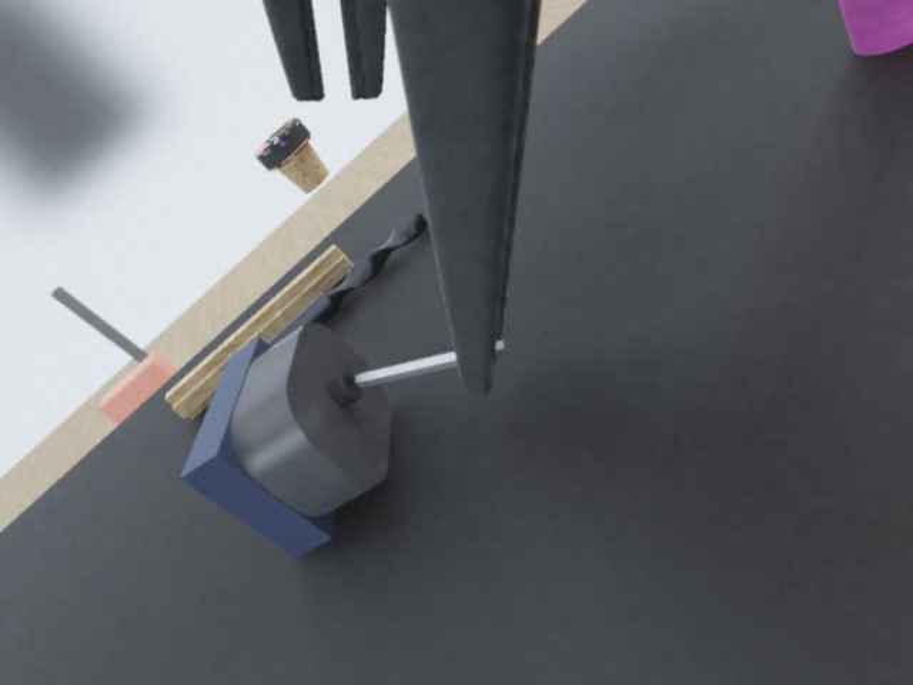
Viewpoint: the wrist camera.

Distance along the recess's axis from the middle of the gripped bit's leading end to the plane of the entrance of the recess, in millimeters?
1 mm
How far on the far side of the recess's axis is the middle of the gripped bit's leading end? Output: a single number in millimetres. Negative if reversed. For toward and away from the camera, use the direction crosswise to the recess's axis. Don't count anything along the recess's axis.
2
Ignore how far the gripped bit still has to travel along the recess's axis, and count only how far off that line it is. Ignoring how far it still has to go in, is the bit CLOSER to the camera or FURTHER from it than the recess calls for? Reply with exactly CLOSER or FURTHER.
FURTHER
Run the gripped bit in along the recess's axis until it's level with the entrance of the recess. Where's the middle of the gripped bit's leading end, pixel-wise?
(357, 382)
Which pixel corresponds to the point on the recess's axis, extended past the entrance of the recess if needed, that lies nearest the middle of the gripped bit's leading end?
(354, 382)
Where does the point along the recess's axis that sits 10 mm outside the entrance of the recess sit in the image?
(391, 359)
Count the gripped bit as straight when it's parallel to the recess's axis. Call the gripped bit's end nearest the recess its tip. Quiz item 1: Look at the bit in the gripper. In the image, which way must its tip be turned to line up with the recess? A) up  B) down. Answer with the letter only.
B
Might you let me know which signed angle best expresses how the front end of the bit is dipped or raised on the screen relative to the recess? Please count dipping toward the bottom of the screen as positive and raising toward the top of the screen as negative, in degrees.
-16°
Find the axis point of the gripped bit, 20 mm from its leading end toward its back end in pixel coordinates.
(446, 360)
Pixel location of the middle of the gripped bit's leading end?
(359, 381)
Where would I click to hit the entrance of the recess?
(351, 384)
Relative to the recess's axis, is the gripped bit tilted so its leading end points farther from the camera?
Yes
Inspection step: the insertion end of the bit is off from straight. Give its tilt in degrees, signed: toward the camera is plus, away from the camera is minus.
-9°
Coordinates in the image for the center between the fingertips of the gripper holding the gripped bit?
(483, 365)
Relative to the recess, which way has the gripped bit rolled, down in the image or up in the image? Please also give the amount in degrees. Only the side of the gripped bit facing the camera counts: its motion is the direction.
Hard to tell from this view: somewhere between 35 deg up and 9 deg down. A closer look or another angle would help.
